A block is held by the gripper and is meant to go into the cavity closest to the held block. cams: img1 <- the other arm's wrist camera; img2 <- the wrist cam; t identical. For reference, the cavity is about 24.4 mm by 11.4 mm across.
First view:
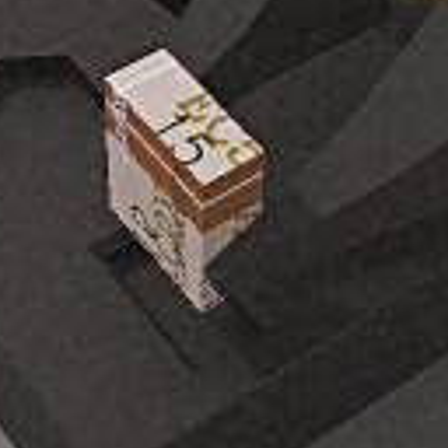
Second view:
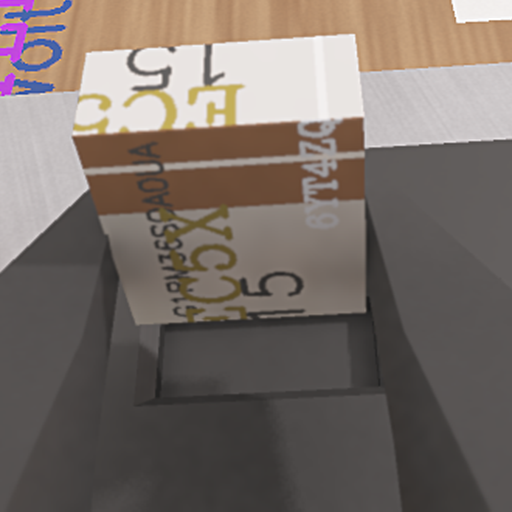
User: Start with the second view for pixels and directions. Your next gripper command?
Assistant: It's lined up and straight, so push it straight in.
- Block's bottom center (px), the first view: [183, 243]
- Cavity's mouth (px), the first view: [182, 285]
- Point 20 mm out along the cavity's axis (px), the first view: [182, 199]
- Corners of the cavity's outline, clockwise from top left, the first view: [104, 249], [167, 214], [263, 322], [199, 361]
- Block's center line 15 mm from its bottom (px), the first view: [182, 175]
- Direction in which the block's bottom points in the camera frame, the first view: [-0.02, 0.72, 0.70]
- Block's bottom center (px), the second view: [250, 277]
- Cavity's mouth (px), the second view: [265, 336]
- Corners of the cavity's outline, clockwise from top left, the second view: [159, 298], [371, 287], [380, 378], [151, 389]
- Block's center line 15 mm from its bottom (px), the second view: [234, 183]
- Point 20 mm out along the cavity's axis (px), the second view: [248, 226]
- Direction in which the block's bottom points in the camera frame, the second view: [0.08, 0.68, 0.73]
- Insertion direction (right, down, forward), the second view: [0.08, 0.68, 0.73]
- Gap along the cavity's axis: 11.0 mm
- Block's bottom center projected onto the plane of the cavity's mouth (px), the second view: [259, 334]
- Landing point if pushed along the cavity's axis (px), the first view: [183, 289]
